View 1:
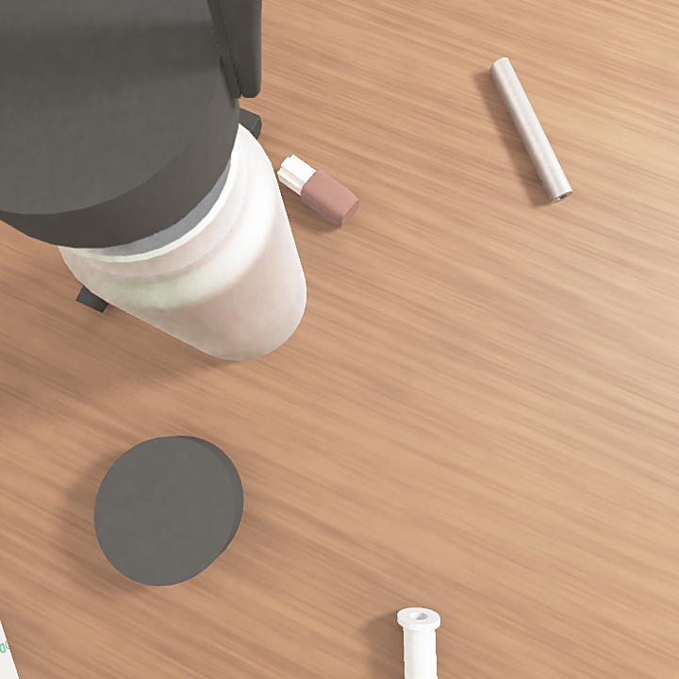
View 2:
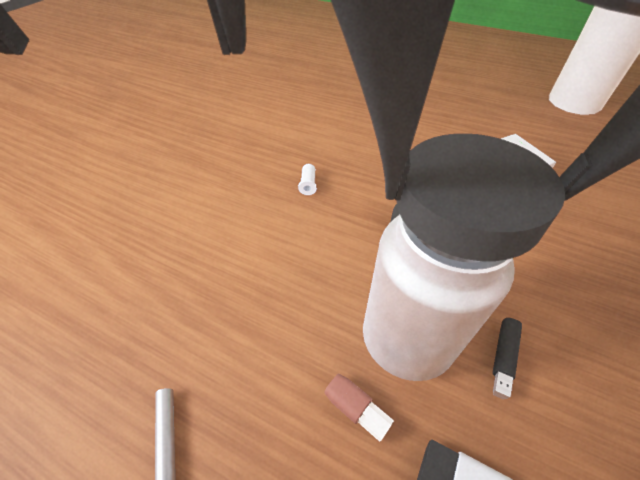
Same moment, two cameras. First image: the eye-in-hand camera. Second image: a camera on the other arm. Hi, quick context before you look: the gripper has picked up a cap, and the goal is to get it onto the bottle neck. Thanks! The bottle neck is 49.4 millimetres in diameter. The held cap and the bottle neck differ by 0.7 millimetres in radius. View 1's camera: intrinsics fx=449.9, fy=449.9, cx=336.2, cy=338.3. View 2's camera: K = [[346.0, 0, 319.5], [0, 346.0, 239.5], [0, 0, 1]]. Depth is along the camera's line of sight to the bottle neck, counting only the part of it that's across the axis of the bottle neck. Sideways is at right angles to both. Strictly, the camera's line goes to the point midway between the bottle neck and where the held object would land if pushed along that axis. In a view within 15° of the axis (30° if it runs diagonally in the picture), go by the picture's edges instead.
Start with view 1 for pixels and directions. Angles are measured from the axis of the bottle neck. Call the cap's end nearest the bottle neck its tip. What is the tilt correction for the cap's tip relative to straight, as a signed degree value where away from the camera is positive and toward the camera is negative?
-2°
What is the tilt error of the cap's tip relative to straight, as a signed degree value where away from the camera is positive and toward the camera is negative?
+2°
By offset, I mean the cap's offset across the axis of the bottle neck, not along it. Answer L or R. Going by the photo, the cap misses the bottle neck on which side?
R
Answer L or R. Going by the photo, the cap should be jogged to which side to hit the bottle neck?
L
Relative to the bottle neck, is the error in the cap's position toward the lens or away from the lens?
Away from the lens
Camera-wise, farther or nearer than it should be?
Farther
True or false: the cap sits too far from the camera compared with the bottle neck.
True
